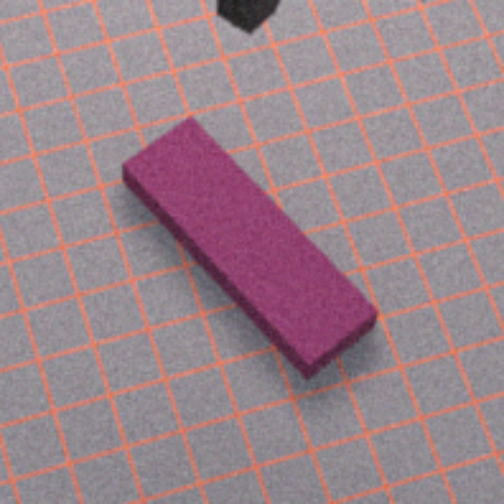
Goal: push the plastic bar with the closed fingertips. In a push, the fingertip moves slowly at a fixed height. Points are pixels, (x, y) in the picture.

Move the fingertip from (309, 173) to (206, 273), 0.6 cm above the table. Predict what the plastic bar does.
It slides, and turns counterclockwise by about 25° (seen from above).
